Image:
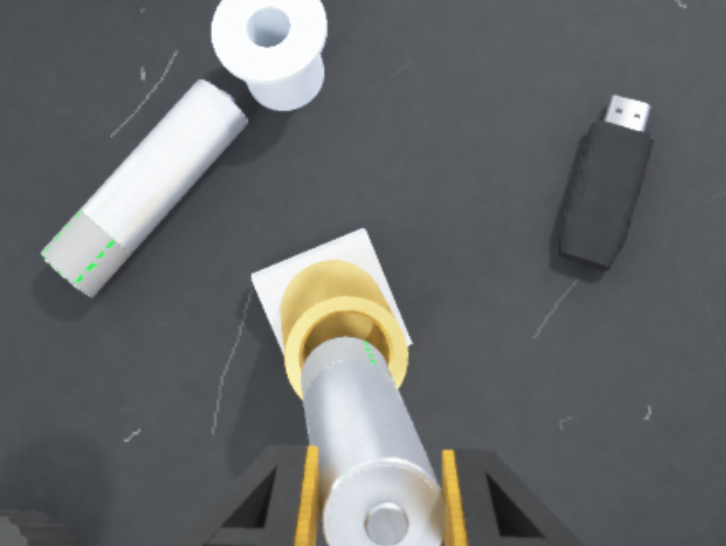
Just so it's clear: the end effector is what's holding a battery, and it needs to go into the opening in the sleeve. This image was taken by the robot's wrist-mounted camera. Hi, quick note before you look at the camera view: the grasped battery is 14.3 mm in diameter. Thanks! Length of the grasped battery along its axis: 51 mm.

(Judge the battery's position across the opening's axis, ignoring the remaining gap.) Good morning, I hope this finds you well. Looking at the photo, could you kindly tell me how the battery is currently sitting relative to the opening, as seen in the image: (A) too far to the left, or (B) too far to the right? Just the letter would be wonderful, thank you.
A
